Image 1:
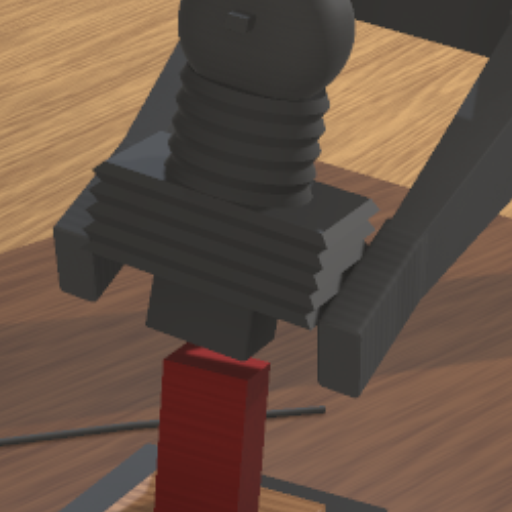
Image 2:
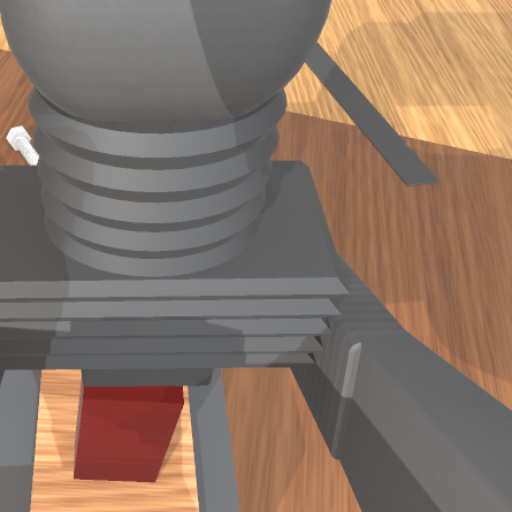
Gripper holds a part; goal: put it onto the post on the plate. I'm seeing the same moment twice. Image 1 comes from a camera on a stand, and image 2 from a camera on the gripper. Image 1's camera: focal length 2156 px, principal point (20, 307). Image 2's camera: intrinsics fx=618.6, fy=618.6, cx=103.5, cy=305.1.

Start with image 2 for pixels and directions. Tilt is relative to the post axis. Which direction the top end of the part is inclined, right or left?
It is inclined to the left.
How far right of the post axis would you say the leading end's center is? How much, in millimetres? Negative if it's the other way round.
1
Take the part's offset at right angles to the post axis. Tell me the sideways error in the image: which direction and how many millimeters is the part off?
Right, 1 mm
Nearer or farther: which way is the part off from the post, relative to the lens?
Farther
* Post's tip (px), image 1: (216, 360)
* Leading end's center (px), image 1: (209, 332)
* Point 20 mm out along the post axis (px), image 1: (223, 274)
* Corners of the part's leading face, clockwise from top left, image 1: (143, 326), (176, 303), (275, 338), (244, 363)
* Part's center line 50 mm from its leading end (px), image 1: (249, 115)
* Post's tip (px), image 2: (133, 376)
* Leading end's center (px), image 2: (145, 352)
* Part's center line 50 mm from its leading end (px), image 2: (154, 135)
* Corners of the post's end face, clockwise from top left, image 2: (84, 349), (179, 354), (184, 403), (82, 398)
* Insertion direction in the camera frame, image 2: [-0.09, 0.63, 0.77]
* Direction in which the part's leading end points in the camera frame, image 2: [0.03, 0.63, 0.77]
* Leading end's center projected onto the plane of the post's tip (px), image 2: (140, 370)
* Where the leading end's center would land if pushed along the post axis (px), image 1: (207, 361)
